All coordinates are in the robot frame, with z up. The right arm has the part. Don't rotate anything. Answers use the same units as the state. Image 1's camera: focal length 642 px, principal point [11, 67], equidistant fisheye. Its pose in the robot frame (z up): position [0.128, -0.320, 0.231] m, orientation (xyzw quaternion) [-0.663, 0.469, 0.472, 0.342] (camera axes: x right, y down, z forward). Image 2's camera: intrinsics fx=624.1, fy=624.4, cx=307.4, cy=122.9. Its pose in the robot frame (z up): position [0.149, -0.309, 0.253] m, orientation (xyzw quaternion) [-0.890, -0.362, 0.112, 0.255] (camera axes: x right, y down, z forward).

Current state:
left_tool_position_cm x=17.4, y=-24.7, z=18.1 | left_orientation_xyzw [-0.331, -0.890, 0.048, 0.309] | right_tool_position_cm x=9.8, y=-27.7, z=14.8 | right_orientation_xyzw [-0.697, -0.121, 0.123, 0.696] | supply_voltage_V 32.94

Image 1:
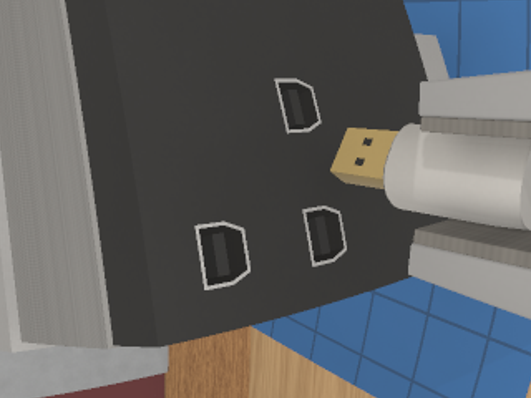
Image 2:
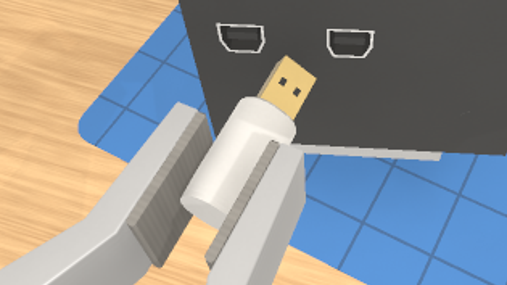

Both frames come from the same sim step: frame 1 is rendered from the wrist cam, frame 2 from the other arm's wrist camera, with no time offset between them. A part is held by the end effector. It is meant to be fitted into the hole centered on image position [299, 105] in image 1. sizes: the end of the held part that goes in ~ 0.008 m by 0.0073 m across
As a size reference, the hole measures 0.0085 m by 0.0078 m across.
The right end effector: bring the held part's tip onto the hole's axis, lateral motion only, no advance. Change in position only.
x=0.9, y=0.7, z=0.4
